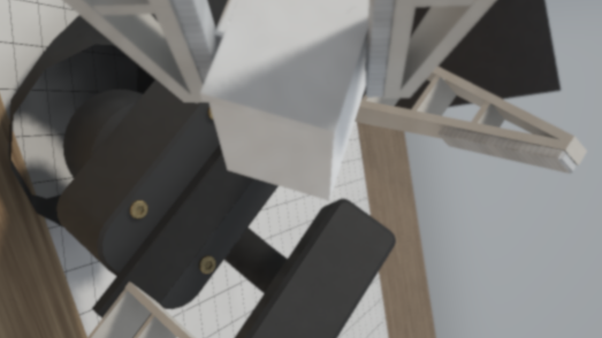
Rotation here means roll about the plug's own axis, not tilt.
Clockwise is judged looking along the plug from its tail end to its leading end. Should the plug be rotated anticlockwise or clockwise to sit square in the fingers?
anticlockwise
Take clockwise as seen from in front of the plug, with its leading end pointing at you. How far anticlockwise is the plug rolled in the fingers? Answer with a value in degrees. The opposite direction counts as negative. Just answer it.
18
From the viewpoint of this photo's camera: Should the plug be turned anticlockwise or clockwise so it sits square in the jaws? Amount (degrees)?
anticlockwise, 18°
